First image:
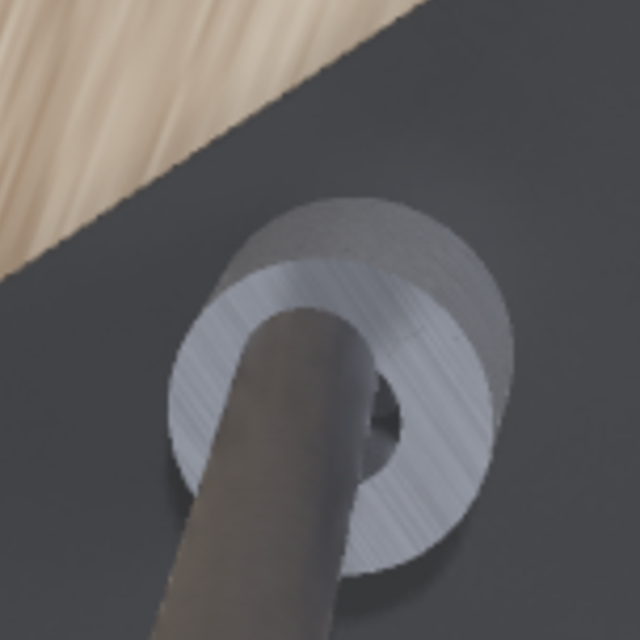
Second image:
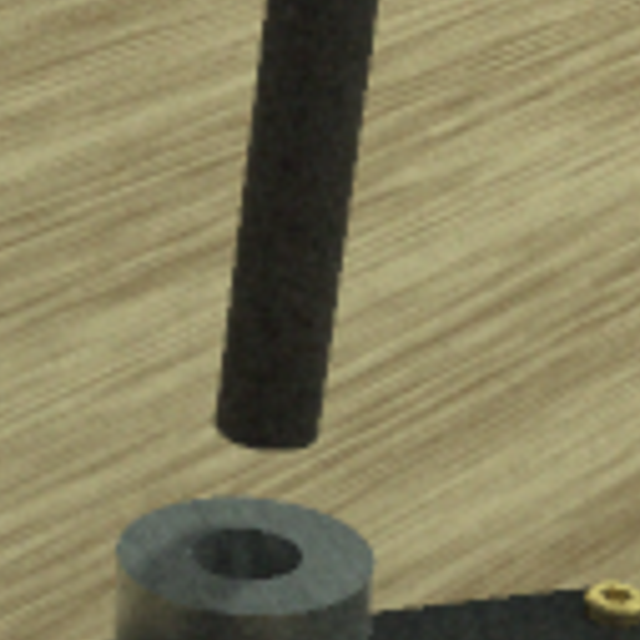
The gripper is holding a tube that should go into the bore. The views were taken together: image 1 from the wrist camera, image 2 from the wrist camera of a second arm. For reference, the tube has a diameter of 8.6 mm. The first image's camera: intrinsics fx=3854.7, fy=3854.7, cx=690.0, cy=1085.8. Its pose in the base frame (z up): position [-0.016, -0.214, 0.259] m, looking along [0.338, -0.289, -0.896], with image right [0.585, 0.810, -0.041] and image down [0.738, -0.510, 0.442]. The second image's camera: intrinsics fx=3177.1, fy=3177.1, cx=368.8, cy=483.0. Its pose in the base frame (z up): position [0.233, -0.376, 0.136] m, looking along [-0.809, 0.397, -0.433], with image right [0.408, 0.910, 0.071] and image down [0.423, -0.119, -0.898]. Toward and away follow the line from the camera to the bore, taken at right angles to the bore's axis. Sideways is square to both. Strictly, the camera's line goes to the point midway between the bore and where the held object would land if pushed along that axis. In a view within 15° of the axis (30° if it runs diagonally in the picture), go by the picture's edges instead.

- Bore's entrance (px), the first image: (330, 419)
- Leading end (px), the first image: (307, 376)
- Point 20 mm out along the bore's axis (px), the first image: (288, 515)
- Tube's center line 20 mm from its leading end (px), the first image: (283, 472)
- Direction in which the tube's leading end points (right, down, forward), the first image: [-0.02, -0.44, 0.90]
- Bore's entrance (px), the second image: (246, 553)
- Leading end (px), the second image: (266, 428)
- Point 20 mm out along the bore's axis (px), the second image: (259, 327)
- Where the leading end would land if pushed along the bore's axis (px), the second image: (260, 525)
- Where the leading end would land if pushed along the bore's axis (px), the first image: (325, 337)
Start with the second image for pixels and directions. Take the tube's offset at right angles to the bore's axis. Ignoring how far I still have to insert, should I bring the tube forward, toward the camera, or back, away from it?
I should bring it forward.
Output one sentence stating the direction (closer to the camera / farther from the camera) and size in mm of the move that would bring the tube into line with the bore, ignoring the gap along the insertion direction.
Move it 5.3 mm closer to the camera.
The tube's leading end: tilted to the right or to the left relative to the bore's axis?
Left
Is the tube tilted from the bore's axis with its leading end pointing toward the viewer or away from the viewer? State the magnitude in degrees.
0°
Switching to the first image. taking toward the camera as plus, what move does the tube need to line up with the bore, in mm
-4.8 mm
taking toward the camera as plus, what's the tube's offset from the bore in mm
+4.8 mm
